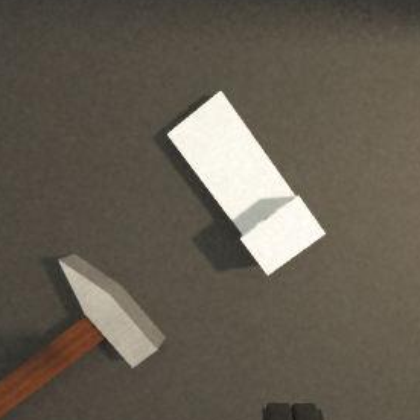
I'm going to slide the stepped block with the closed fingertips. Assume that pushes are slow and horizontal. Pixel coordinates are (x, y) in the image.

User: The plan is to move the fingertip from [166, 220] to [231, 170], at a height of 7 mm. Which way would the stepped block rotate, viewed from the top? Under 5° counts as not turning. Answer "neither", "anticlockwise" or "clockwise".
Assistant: clockwise
